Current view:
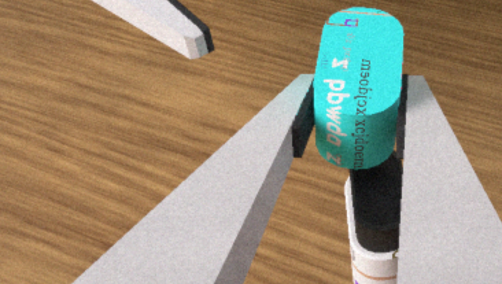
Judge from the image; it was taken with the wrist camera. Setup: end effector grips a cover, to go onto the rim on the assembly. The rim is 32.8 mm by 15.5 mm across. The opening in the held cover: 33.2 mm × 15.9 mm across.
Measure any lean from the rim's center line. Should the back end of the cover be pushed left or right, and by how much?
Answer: Left, 4°
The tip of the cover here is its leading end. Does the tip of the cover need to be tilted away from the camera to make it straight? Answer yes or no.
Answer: no
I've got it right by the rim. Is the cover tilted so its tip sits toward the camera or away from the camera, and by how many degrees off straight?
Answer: Tip away from the camera, 10°
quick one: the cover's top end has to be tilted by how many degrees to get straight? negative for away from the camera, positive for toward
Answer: -10°
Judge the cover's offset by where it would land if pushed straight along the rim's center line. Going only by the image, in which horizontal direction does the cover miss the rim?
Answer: Leftward
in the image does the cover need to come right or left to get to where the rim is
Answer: right
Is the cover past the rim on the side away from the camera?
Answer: Yes
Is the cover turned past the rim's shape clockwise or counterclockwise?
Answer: clockwise
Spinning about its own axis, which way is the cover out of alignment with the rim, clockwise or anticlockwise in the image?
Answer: It's out clockwise.
